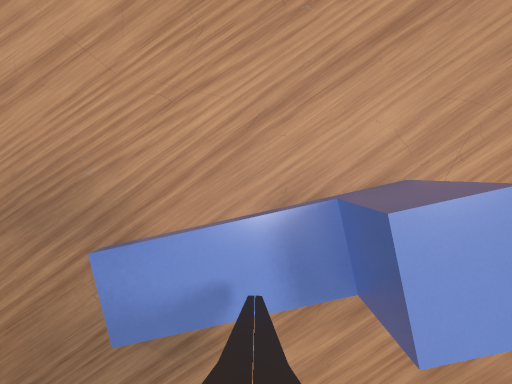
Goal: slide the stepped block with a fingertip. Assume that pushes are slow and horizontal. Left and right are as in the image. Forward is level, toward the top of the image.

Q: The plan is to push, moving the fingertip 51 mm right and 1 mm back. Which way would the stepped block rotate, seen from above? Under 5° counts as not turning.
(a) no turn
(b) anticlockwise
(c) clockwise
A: b

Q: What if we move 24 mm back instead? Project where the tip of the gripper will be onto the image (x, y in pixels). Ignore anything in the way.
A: (254, 374)

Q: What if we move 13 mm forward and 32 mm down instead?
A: (255, 248)

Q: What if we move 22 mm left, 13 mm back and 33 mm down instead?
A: (204, 304)

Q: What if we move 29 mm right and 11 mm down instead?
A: (333, 294)

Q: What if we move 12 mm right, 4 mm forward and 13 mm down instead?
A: (288, 283)
